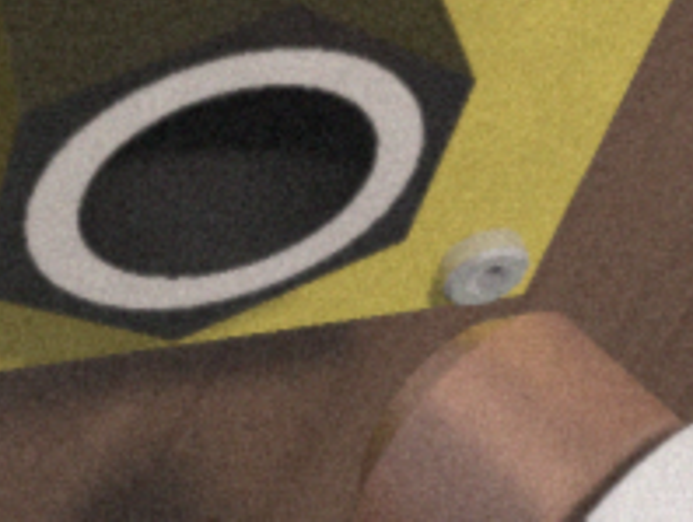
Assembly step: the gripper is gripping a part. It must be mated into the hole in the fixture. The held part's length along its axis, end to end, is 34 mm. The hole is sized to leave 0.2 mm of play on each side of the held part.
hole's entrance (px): [232, 184]
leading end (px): [439, 406]
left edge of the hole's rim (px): [81, 239]
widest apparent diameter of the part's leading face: 215 px
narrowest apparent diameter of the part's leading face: 78 px
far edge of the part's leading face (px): [449, 450]
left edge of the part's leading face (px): [361, 481]
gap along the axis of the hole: 1.2 cm
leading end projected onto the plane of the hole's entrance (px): [381, 233]

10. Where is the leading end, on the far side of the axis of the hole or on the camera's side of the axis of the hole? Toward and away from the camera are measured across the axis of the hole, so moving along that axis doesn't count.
far side
